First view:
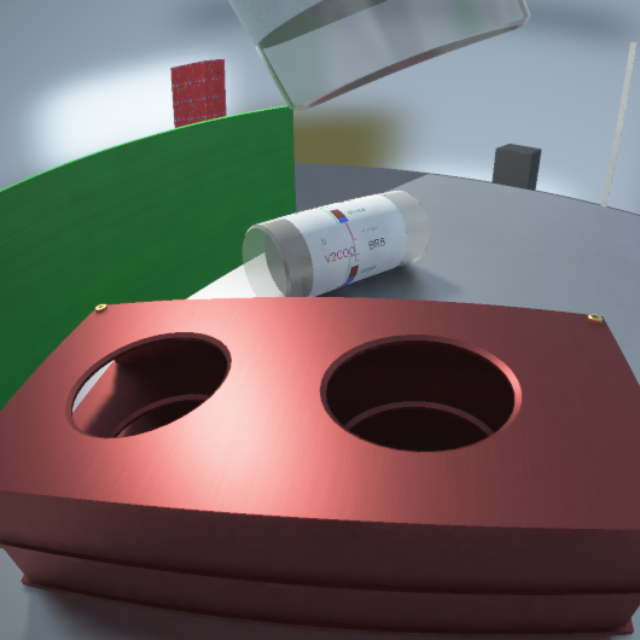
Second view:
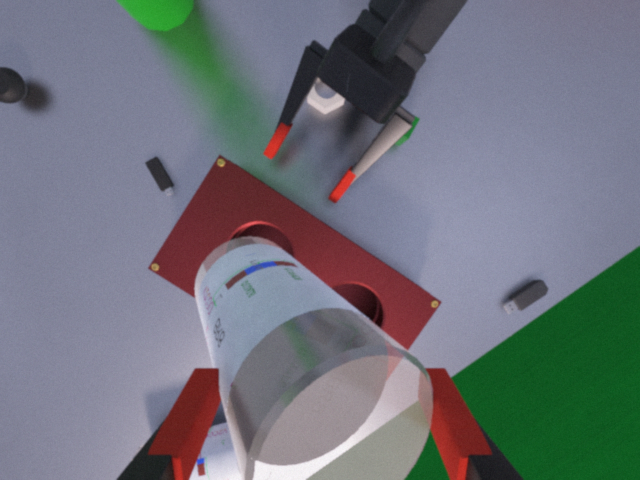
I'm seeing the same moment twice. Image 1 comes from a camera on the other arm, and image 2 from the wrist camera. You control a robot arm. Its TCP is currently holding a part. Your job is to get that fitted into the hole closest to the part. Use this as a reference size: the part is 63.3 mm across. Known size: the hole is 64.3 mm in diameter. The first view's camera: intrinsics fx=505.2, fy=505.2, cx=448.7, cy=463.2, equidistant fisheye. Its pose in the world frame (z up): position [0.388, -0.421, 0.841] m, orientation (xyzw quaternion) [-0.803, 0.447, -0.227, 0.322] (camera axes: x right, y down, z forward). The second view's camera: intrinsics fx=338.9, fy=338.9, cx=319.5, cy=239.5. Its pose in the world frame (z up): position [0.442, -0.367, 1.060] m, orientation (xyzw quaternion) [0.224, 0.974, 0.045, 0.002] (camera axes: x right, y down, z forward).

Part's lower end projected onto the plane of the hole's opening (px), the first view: [396, 387]

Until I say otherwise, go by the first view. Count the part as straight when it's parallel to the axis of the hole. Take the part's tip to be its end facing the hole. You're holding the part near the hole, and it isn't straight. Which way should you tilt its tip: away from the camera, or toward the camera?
toward

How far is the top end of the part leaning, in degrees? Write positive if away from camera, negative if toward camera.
-5°
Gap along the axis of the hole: 101.5 mm
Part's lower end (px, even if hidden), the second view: [246, 283]
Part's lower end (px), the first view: [409, 61]
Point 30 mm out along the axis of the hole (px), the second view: [253, 262]
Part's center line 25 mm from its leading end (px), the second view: [256, 299]
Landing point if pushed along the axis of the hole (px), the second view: [268, 260]
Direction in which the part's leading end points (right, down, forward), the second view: [-0.42, -0.24, 0.88]

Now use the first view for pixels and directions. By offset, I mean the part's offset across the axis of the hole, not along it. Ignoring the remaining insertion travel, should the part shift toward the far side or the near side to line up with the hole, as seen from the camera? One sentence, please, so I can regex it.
It should shift toward the far side.

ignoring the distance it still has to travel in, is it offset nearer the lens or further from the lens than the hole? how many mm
nearer the lens, 2.2 mm
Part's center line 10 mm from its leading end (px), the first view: [394, 27]
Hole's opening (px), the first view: [421, 384]
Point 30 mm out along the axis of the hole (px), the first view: [425, 303]

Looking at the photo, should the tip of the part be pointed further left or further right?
It should be pointed further left.

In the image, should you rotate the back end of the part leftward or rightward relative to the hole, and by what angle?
Rightward, 25°
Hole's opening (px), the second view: [259, 257]
